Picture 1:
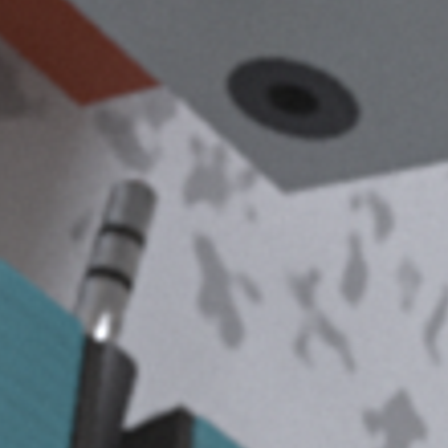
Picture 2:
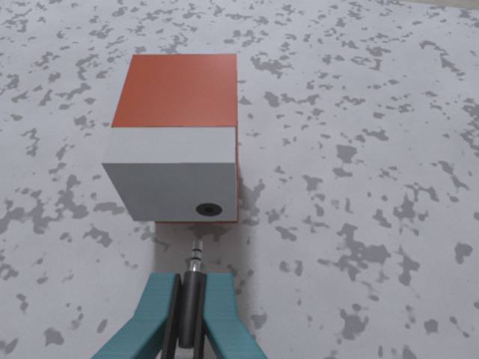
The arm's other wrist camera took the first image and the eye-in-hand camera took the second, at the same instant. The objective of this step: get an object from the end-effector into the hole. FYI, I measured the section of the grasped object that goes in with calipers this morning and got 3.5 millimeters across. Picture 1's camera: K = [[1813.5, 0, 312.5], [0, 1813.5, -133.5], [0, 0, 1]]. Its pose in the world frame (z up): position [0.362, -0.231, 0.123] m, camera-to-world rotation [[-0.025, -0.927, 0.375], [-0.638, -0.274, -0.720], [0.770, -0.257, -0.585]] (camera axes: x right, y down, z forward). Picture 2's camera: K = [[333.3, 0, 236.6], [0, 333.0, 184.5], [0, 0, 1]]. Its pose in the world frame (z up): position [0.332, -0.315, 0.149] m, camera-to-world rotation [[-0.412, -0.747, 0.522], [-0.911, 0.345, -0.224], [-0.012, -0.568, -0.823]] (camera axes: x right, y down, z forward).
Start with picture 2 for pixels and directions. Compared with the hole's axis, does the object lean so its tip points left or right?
Right
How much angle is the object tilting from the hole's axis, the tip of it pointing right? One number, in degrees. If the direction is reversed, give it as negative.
1.8
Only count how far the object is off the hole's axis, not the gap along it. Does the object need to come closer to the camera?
Yes.
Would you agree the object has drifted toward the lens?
No
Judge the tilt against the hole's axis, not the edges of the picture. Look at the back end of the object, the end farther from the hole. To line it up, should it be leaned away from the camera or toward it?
Away
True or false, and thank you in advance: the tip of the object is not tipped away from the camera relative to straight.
False
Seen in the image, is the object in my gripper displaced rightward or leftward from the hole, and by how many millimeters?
Leftward, 3.3 mm
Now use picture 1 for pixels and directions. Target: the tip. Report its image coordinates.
(136,188)
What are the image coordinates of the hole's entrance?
(292,99)
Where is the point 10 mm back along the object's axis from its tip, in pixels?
(100,309)
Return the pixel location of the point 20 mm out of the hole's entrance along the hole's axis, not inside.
(217,344)
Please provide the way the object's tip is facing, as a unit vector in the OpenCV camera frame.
[0.18, -0.69, 0.70]
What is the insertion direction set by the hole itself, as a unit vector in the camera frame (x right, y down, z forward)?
[0.24, -0.73, 0.64]
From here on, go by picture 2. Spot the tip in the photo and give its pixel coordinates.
(198,241)
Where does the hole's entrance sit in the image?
(209,209)
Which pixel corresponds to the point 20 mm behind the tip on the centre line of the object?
(192,291)
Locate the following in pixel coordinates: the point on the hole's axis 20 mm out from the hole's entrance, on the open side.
(206,259)
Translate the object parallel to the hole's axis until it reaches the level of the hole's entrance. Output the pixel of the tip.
(199,220)
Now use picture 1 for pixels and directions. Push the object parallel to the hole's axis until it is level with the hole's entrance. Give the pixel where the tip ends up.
(174,85)
